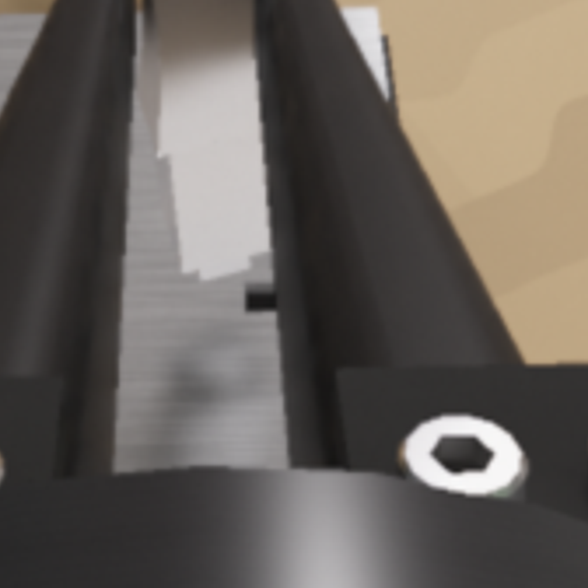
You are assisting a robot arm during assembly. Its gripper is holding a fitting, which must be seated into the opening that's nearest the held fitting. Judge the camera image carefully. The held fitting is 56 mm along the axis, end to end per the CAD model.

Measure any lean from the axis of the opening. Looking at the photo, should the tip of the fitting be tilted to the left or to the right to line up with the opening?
To the left.
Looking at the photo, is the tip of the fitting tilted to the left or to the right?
To the right.
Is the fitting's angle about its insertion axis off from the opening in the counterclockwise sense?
Yes.
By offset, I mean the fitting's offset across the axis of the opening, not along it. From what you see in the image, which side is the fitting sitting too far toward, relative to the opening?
The left
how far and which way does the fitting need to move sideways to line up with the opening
5.7 mm right
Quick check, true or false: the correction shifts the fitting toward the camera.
False
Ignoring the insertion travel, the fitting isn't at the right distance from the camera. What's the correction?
Move it farther from the camera.
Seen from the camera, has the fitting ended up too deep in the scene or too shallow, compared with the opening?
Too shallow
